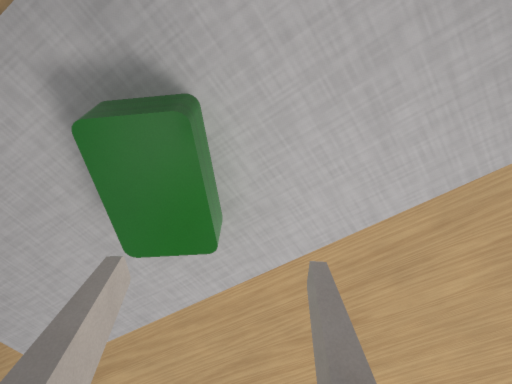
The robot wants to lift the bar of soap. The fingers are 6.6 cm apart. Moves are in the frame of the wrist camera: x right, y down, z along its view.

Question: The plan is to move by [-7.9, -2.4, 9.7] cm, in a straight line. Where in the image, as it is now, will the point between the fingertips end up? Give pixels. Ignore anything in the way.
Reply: [115, 199]

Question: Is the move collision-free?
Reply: No

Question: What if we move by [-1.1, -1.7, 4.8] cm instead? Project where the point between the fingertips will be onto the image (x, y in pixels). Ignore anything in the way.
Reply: [207, 213]

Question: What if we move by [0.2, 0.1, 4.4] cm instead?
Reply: [231, 251]

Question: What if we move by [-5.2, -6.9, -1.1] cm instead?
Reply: [55, 69]

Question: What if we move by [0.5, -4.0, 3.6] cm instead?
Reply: [236, 167]

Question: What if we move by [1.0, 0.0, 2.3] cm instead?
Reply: [246, 256]

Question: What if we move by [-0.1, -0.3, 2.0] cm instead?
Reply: [220, 250]

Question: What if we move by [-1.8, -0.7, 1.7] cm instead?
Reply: [179, 243]
